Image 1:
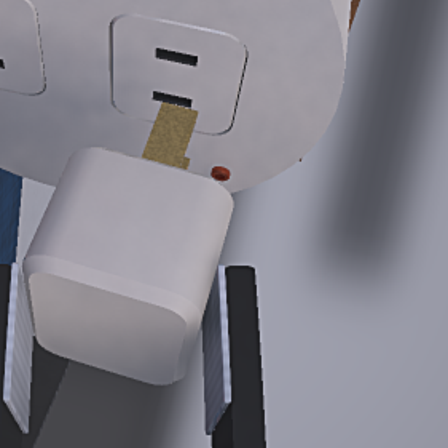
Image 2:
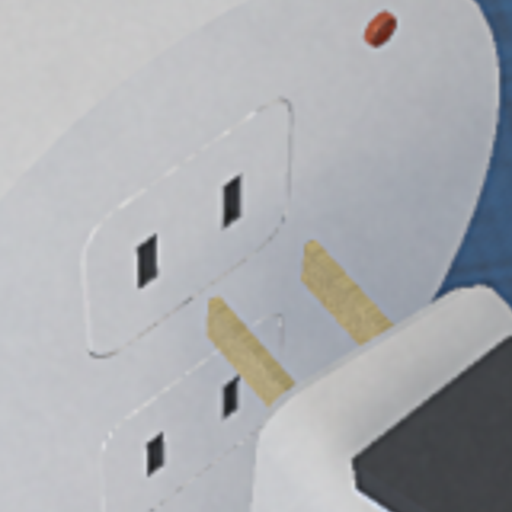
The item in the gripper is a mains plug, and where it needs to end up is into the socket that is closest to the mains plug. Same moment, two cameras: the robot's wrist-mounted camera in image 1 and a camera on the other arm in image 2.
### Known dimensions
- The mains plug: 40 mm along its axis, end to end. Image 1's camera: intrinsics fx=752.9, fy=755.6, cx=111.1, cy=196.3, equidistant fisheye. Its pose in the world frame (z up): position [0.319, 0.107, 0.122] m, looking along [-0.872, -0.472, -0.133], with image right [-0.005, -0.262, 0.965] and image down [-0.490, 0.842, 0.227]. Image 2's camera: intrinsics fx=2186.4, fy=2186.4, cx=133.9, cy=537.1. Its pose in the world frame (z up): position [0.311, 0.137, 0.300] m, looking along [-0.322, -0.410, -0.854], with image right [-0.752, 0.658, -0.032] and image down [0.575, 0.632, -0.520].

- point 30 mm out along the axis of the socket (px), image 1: [134, 217]
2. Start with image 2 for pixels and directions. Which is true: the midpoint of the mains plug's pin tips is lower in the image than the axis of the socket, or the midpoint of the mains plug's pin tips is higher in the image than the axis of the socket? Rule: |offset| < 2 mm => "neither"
neither
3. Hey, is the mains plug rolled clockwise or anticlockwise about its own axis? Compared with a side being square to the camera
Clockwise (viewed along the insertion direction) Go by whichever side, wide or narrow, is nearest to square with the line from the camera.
clockwise
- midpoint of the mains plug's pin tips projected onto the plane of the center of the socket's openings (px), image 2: [181, 219]
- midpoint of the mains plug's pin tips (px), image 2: [258, 285]
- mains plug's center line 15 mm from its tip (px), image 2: [344, 381]
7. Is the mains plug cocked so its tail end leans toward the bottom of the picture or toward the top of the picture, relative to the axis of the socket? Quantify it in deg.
7° down
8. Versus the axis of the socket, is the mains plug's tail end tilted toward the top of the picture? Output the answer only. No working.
no
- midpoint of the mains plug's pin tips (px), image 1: [176, 132]
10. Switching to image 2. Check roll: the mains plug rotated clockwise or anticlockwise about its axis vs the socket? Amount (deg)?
0°
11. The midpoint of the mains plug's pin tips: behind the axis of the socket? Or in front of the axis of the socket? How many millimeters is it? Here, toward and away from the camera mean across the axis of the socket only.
3 mm in front
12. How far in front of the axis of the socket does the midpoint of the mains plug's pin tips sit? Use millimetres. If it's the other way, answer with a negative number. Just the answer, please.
+3
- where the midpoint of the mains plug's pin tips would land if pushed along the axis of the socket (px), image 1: [191, 78]
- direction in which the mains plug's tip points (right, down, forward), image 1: [0.31, -0.77, 0.56]
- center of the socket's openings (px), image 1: [174, 79]
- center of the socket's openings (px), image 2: [190, 231]
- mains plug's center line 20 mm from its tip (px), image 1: [144, 223]
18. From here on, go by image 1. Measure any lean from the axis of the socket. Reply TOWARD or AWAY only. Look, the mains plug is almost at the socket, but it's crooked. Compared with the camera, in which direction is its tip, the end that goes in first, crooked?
AWAY
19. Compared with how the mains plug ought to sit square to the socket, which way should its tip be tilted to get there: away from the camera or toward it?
Toward it
